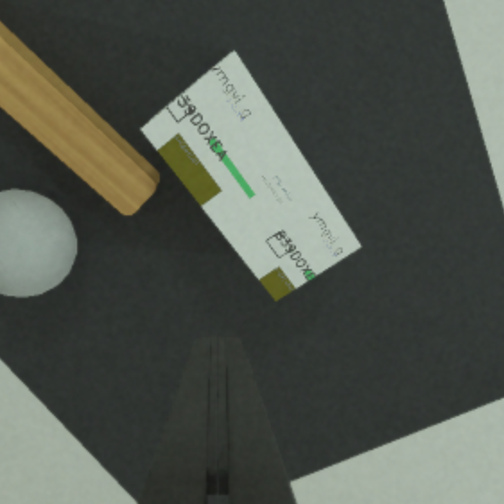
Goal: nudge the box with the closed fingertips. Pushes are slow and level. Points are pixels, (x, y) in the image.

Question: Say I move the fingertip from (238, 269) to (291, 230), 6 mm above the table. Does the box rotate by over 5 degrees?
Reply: Yes.
